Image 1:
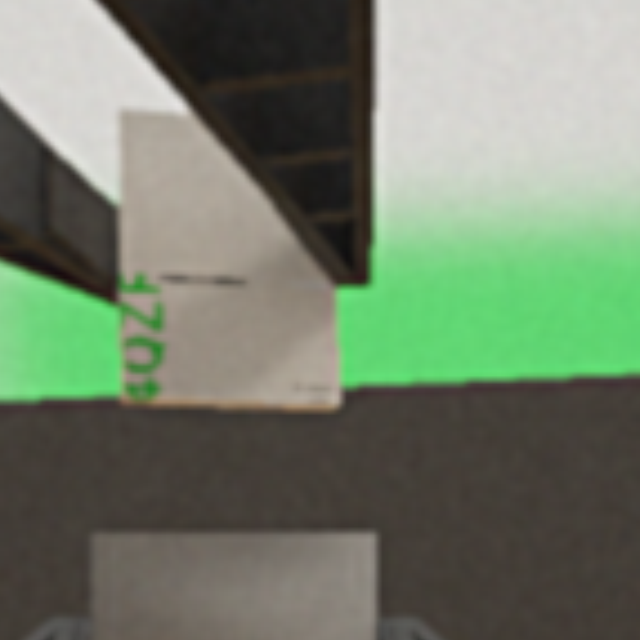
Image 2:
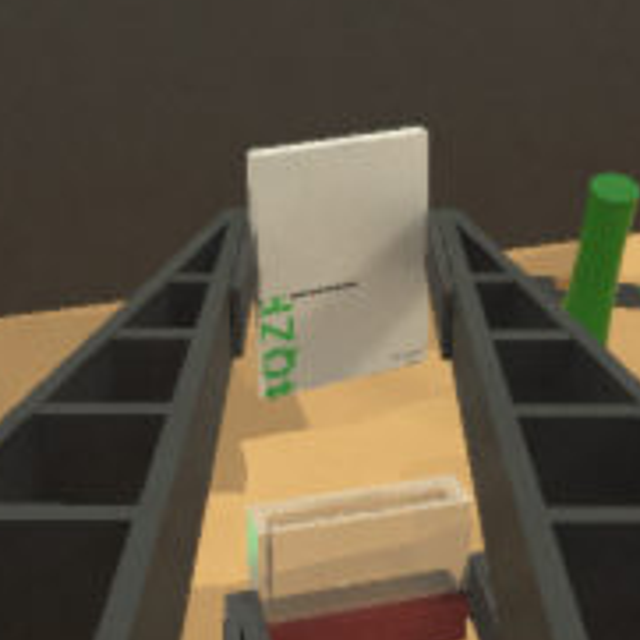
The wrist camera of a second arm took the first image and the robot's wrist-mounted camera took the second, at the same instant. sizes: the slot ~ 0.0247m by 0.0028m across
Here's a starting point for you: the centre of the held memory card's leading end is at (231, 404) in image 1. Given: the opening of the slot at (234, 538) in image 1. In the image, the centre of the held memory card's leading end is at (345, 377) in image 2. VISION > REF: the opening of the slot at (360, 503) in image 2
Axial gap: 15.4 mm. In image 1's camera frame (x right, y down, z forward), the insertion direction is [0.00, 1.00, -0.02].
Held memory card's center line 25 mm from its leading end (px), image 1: (227, 180)
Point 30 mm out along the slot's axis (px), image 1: (234, 254)
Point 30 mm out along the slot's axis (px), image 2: (361, 291)
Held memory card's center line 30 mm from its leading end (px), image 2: (339, 156)
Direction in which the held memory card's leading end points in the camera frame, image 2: [0.02, 0.95, 0.32]
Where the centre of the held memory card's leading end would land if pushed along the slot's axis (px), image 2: (344, 480)
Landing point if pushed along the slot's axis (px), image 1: (231, 544)
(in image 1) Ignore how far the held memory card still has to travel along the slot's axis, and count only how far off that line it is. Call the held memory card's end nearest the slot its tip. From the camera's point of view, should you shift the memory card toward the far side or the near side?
The near side
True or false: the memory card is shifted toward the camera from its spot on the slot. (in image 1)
False
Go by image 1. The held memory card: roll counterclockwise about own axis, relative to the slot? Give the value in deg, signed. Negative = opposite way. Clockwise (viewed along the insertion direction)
11.7
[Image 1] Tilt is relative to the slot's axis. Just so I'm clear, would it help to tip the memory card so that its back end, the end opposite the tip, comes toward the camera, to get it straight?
Yes
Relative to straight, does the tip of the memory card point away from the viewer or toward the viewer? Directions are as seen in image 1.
toward
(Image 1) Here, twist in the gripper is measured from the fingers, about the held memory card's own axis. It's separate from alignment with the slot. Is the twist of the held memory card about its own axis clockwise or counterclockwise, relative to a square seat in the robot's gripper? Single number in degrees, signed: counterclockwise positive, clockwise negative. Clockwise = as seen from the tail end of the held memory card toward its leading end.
27.9
